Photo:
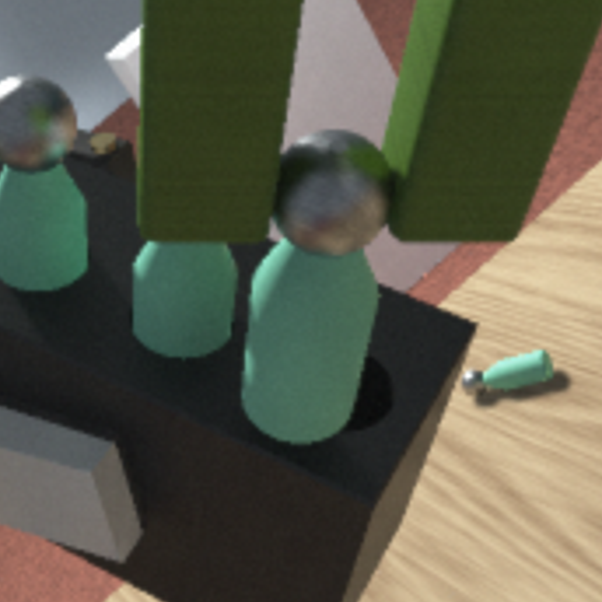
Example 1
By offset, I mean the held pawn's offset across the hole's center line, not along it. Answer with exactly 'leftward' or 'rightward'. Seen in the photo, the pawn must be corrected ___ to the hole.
rightward
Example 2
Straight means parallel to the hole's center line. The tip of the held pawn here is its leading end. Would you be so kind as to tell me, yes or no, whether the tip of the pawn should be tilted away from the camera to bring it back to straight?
No
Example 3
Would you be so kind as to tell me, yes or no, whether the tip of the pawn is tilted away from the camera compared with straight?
Yes
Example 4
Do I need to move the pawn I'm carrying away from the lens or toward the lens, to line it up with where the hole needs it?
I need to move it away from the lens.
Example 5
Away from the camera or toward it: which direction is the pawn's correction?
Away from the camera.
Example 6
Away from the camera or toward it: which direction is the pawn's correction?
Away from the camera.
